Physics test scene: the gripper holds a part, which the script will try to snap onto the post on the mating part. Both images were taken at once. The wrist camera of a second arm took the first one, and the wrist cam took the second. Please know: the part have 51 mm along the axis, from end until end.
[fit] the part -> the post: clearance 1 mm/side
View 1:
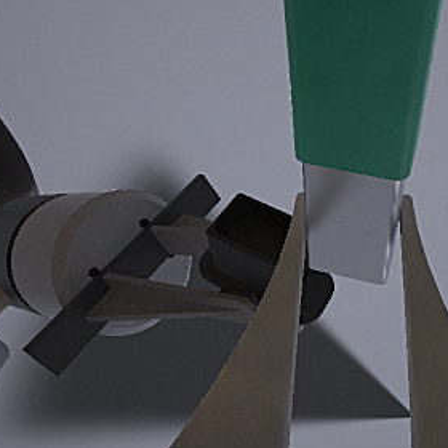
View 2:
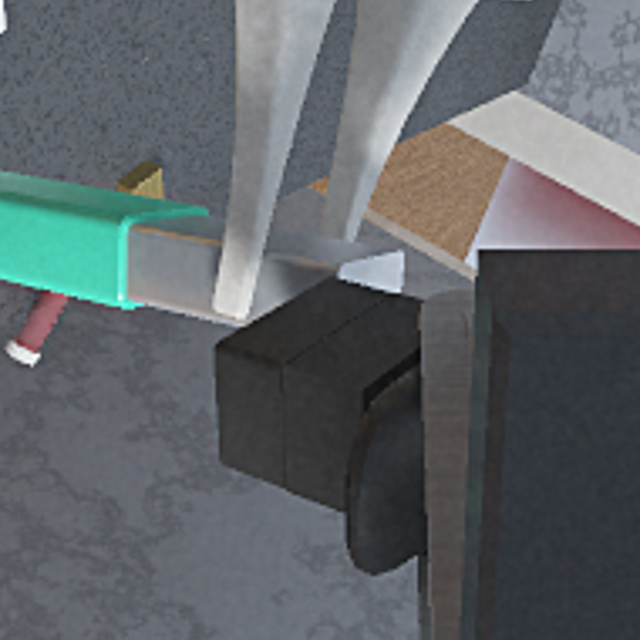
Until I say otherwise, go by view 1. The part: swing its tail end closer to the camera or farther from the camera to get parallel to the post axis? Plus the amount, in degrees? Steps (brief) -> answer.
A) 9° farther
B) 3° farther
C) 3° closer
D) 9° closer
Leading end at (258, 228)
30 mm back along its center line: (266, 275)
If it were straight, that would be at (267, 278)
The difference has a component of 3.7 px farther from the camera
At about 2.24 px/mm, that's 3.7 / 2.24 = 1.7 mm
Its tail end leans asin(1.7 / 30) = 3° that way, so its leading end points closer to the camera
Answer: C

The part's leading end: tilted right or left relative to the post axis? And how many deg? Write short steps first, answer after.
Leading end at (258, 228)
30 mm back along its center line: (266, 275)
If it were straight, that would be at (267, 278)
The difference has a component of 1.7 px left
At about 2.69 px/mm, that's 1.7 / 2.69 = 0.6 mm
Its tail end leans asin(0.6 / 30) = 1° that way, so its leading end points right
Answer: 1° right

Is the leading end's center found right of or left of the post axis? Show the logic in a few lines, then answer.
Leading end at (258, 228), post at (351, 257)
Gap along the axis ≈ 2.7 mm
Pushed straight on, it lands at (257, 222)
Its miss has a component of 91.0 px left
Scale that way ≈ 3.19 px/mm
Offset = 91.0 / 3.19 = 28.5 mm
Answer: Left

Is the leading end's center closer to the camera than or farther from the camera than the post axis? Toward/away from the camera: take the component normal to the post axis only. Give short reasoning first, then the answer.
View 1: leading end at (258, 228), post at (351, 257)
View 2: leading end at (278, 367), post at (370, 298)
Let g be the gap along the axis, d the offset away from view 1's camera, and s the offset to the right in view 1
s ≈ -28.5 mm
In view 1 it looks -7.9 mm out along the axis: 0.58 g - 0.8 d - 0.13 s = -7.9
In view 2 it looks -11.3 mm out along the axis: 0.89 g - 0.06 d + 0.45 s = -11.3
Solving: g = 2.8 mm, d = 16.6 mm
Answer: Farther

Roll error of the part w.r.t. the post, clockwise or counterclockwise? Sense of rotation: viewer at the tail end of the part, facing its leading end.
Counterclockwise
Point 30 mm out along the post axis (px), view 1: (348, 307)
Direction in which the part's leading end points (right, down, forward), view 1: [0.03, -0.62, -0.78]
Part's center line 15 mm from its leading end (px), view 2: (364, 394)
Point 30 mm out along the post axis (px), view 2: (532, 332)
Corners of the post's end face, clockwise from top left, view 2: (338, 264), (405, 249), (397, 327), (331, 351)
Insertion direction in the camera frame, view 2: [-0.88, -0.22, 0.43]
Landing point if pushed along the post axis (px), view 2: (263, 363)

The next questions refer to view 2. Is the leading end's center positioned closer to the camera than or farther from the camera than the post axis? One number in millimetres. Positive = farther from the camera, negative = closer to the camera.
-29.8

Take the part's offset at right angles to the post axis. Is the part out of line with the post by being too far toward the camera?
Yes
